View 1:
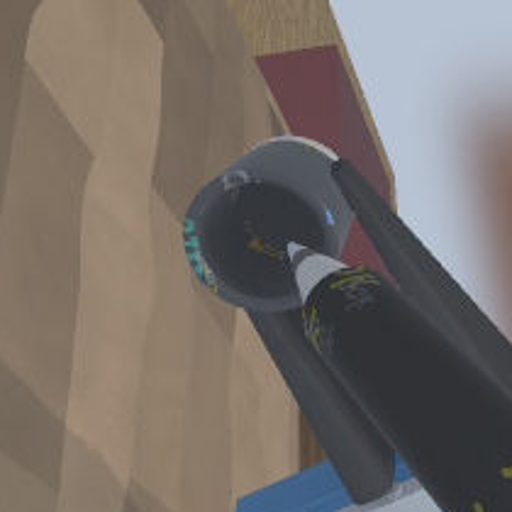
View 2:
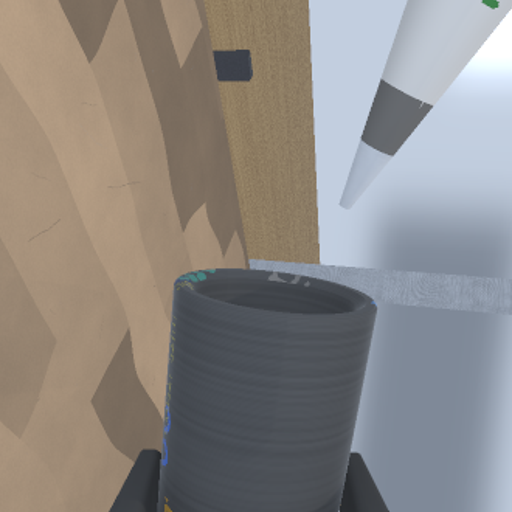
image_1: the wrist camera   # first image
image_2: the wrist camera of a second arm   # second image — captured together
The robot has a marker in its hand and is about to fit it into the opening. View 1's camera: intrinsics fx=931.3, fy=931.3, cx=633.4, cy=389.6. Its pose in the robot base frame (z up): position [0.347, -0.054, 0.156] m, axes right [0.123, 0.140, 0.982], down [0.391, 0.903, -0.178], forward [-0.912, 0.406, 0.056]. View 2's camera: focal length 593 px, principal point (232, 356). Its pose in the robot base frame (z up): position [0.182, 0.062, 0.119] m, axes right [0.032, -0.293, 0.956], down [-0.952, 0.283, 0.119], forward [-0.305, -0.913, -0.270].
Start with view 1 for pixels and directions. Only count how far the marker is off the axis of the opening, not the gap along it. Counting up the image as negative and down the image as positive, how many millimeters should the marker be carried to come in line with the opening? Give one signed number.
+2.0 mm

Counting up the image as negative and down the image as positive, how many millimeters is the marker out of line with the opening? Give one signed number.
-2.0 mm

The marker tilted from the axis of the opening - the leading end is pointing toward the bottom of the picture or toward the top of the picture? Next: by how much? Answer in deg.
7° up

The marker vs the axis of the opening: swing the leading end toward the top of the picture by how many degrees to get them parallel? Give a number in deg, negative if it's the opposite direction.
-7

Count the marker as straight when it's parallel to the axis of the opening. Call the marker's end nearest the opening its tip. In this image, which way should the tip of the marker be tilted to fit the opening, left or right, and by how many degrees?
Right, 22 degrees
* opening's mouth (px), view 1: (261, 243)
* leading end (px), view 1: (291, 246)
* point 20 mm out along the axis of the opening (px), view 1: (242, 270)
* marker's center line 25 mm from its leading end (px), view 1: (336, 295)
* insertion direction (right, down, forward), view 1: [-0.20, -0.38, 0.91]
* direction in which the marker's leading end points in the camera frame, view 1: [-0.55, -0.42, 0.72]
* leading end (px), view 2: (344, 206)
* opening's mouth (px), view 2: (275, 289)
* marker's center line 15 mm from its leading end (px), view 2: (407, 91)
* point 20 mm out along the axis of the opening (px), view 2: (295, 134)
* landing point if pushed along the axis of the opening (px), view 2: (329, 296)
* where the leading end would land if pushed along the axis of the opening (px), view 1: (300, 231)

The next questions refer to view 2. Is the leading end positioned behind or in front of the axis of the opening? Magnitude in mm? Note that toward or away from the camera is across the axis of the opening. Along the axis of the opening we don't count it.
0.2 mm in front

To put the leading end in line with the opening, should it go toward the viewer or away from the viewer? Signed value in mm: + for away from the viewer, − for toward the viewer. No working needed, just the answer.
0.2

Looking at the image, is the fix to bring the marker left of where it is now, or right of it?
The fix is to bring it left.

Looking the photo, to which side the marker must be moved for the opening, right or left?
Left
